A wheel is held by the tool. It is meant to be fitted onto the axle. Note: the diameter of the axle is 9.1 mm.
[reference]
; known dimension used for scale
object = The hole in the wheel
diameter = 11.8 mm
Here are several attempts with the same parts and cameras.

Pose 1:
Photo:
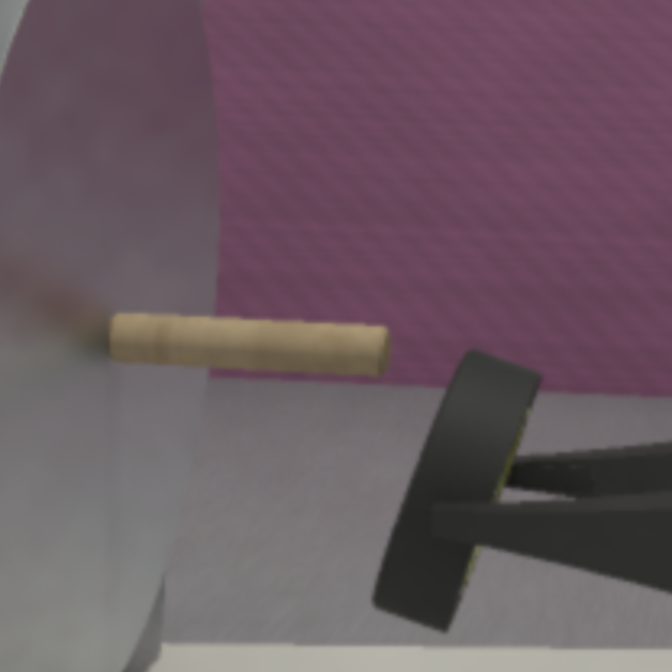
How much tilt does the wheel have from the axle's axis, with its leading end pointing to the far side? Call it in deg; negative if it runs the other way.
-6
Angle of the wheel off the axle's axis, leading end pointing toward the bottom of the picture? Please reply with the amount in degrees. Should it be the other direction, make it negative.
-16
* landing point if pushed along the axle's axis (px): (379, 473)

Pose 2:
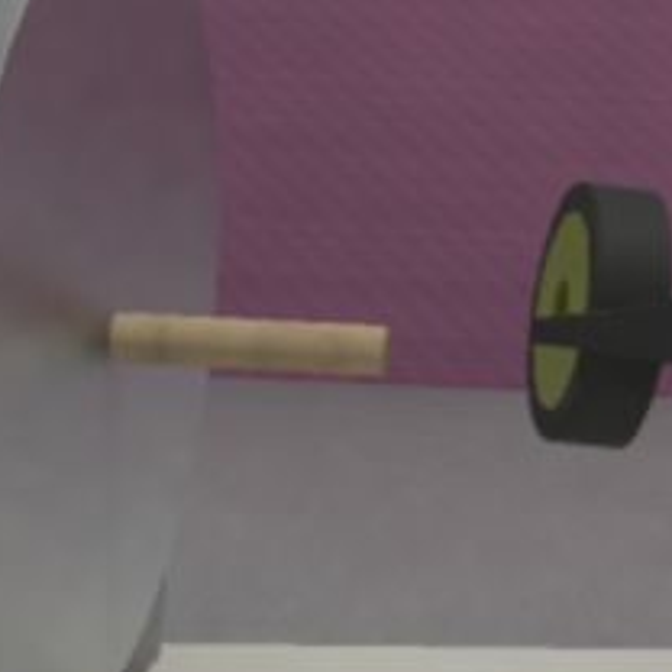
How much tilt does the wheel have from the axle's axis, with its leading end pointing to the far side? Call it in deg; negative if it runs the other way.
-21
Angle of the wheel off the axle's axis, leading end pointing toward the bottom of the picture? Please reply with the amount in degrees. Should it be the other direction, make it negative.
-4
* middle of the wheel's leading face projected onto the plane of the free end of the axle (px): (403, 301)

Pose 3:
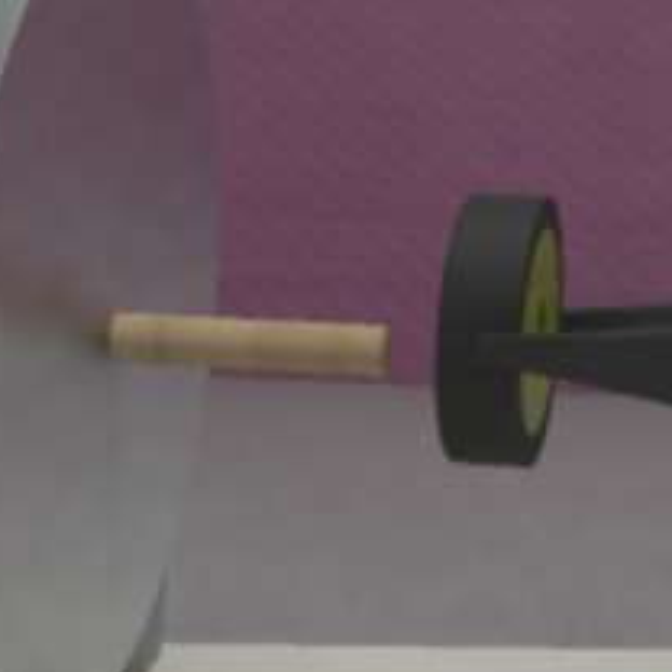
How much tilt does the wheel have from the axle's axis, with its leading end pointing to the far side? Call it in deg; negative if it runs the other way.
+2
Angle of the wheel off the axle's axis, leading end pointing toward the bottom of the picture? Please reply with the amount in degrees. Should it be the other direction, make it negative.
-1
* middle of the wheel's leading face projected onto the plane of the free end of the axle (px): (388, 322)

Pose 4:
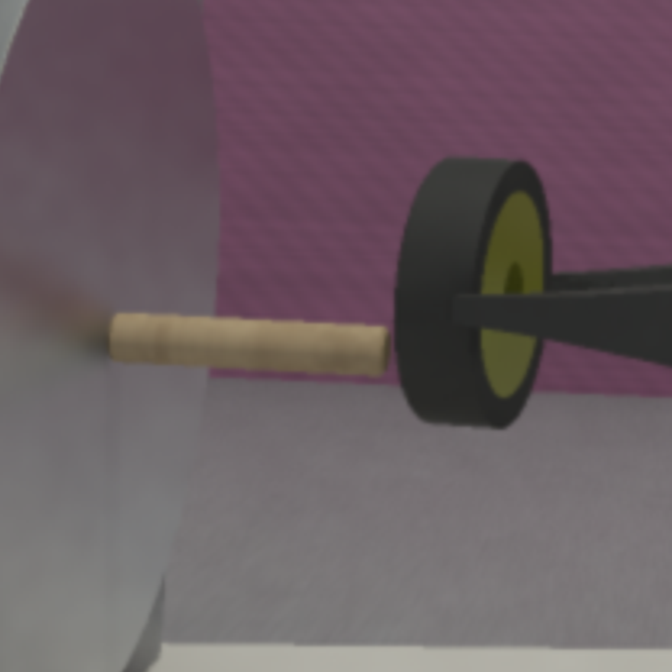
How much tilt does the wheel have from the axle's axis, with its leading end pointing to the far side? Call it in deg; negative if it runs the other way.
+9
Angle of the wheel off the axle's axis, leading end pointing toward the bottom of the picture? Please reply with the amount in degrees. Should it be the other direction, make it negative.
-1
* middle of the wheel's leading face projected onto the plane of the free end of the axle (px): (395, 286)

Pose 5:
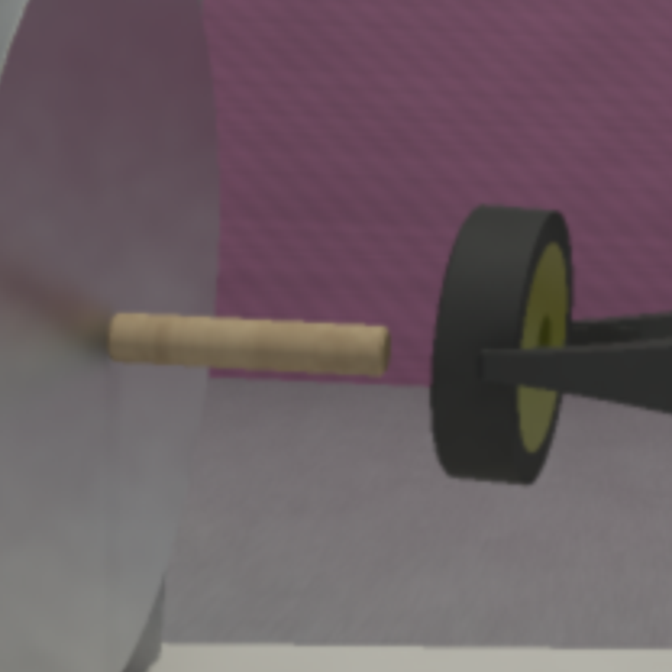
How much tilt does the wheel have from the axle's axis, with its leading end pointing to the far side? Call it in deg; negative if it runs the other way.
+4
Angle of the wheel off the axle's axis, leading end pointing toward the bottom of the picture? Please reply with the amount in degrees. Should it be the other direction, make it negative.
-2
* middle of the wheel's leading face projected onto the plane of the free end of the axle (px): (383, 335)
